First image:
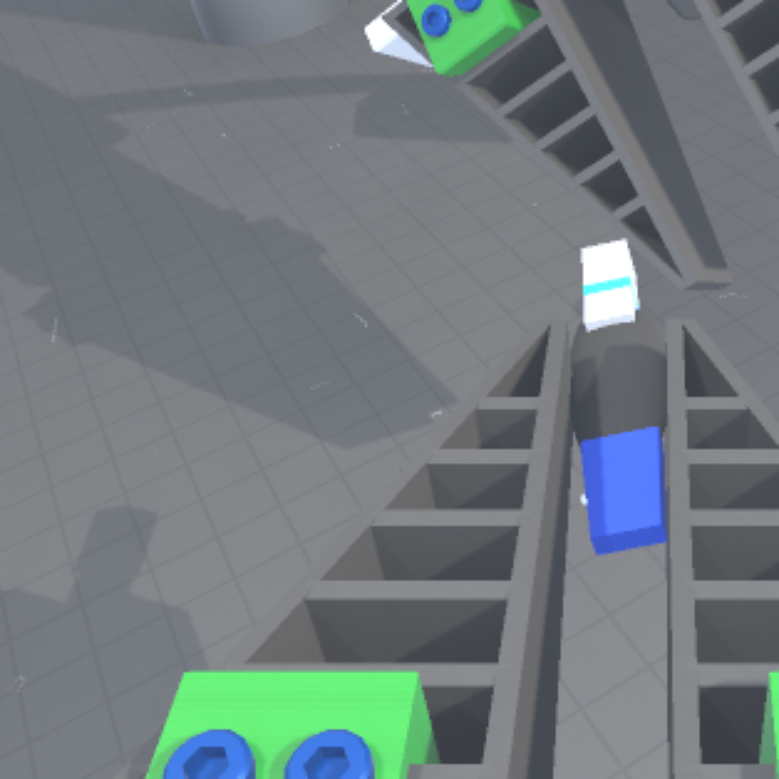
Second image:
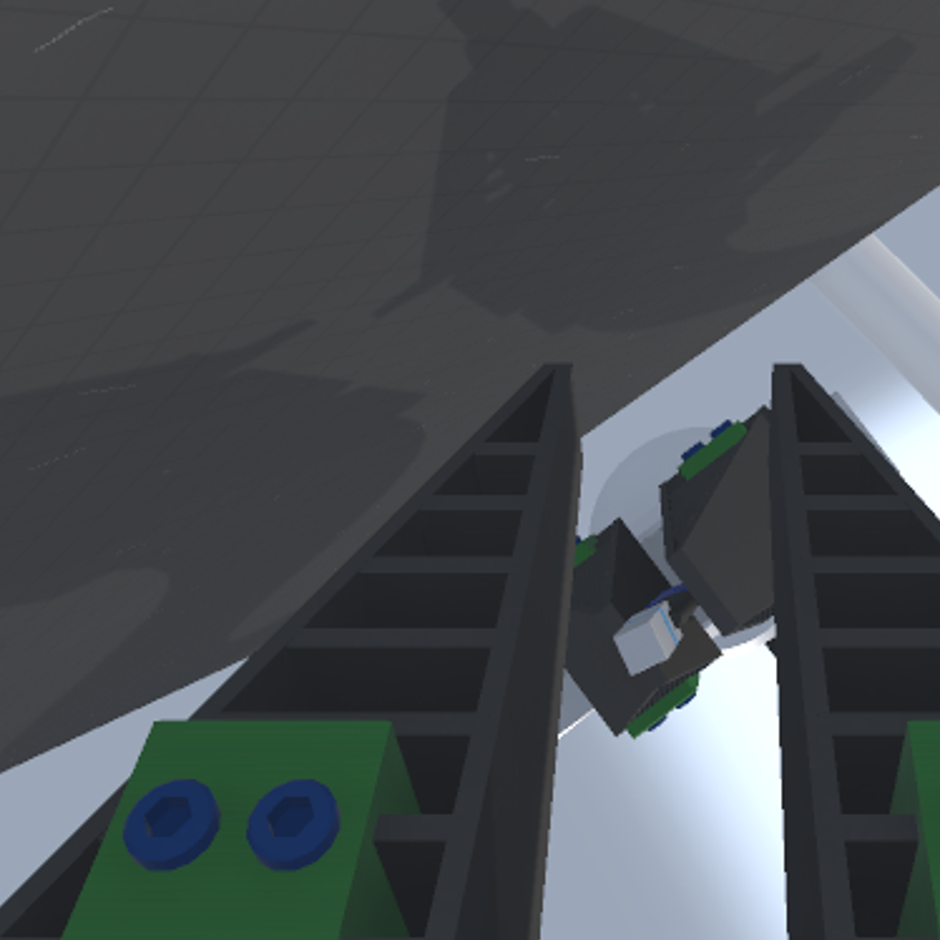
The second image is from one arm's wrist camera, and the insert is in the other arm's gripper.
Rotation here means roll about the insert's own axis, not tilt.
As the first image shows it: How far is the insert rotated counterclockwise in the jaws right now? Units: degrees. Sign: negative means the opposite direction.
12
